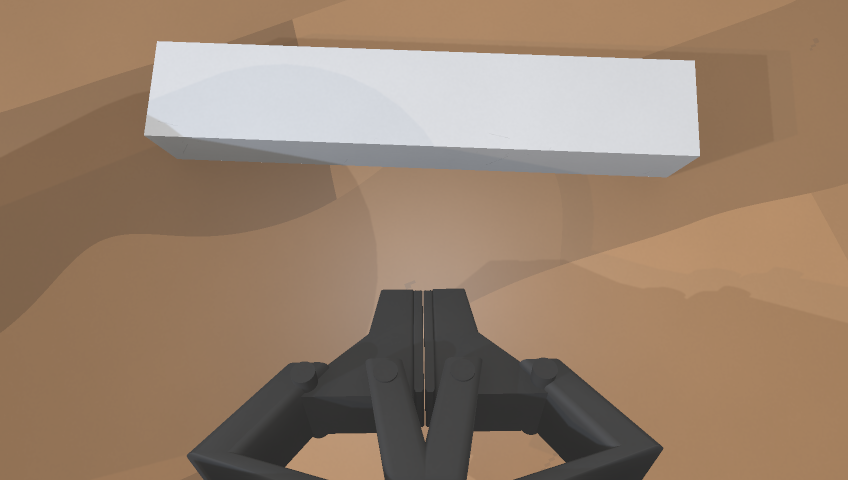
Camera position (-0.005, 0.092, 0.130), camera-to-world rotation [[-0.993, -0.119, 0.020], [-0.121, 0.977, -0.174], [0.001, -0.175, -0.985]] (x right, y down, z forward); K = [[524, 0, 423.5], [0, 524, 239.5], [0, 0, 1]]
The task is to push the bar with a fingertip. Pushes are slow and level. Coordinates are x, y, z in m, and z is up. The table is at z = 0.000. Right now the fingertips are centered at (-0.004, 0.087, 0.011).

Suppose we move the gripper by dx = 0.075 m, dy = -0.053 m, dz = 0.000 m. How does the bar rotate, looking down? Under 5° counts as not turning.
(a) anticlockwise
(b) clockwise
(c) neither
b

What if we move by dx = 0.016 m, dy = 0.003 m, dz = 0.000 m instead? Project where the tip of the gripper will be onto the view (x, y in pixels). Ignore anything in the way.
(352, 312)
